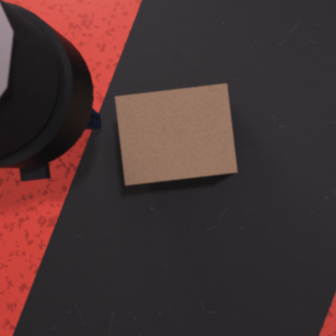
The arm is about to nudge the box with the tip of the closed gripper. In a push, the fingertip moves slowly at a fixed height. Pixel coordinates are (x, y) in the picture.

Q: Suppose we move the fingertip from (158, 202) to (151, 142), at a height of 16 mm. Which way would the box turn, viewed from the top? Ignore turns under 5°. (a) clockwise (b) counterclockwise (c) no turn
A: a
